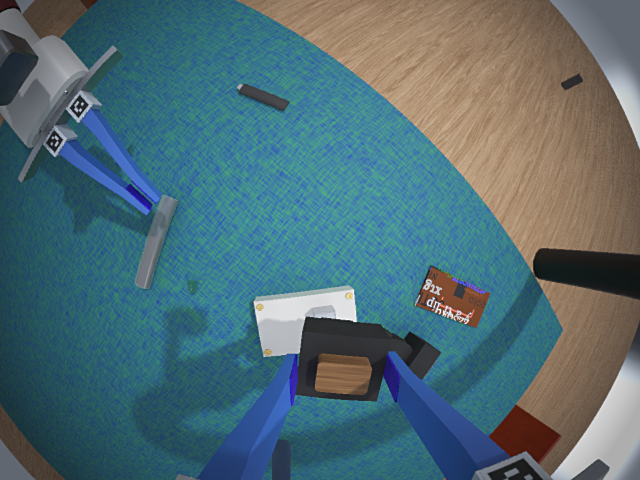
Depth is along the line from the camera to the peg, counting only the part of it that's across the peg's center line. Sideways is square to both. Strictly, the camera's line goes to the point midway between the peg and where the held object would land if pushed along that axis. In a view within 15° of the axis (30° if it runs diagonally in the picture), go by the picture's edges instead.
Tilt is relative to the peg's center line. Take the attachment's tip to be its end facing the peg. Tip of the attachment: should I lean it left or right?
Left.
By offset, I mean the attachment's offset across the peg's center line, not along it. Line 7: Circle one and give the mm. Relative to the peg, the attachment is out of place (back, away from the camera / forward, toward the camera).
Back, away from the camera, 3 mm
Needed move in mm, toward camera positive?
3 mm
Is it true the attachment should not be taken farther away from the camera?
Yes
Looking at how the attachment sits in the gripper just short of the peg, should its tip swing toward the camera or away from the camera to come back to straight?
Its tip should swing 3° toward the camera.
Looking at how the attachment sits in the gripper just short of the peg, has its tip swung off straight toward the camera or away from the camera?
Its tip has swung 3° away from the camera.
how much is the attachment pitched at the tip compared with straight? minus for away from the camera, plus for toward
-3°
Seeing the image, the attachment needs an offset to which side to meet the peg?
The left
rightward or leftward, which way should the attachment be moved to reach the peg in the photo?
leftward
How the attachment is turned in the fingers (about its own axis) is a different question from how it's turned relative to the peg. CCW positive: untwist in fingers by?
+7°
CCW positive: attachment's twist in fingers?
-7°
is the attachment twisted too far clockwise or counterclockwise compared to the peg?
clockwise
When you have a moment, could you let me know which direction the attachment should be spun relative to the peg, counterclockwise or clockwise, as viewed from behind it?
Counterclockwise
